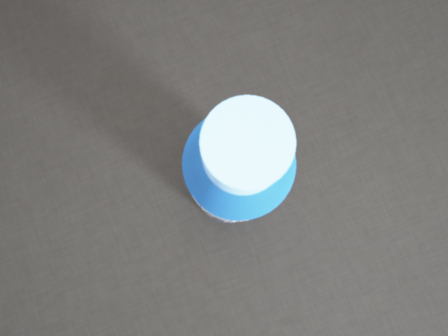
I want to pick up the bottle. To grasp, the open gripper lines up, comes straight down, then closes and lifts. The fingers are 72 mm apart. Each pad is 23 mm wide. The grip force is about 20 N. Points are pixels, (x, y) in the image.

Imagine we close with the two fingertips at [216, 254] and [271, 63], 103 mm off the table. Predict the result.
It's held firmly, and lifts cleanly.
